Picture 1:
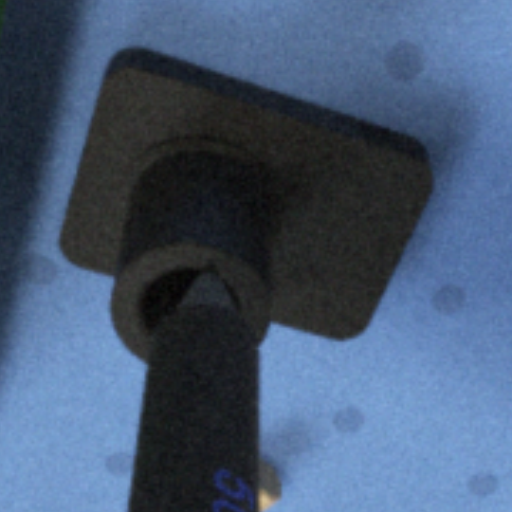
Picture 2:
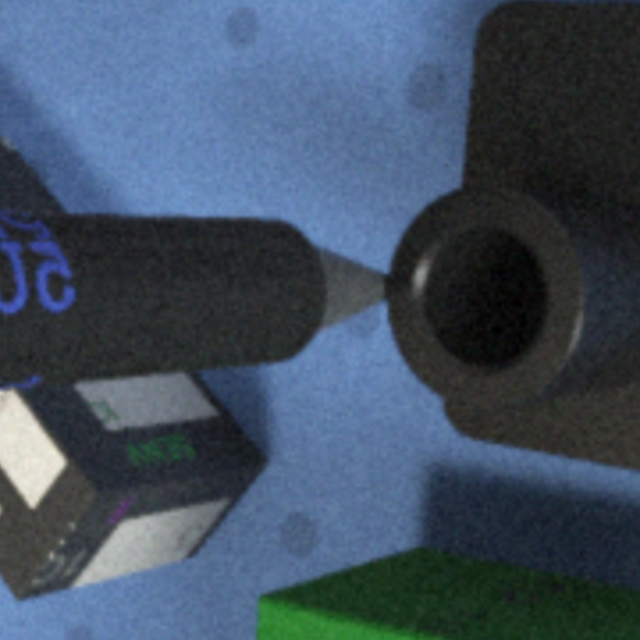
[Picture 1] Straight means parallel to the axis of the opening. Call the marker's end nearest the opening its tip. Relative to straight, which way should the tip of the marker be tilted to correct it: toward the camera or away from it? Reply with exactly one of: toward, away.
toward
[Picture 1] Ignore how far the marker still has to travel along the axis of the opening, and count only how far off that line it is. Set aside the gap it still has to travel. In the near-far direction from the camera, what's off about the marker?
It's too near the camera.
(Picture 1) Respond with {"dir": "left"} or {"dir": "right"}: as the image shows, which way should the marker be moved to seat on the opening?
{"dir": "left"}
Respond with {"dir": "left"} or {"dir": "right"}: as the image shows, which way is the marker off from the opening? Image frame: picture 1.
{"dir": "right"}
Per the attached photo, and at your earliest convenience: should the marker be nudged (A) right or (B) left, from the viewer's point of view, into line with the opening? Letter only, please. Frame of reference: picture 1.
B
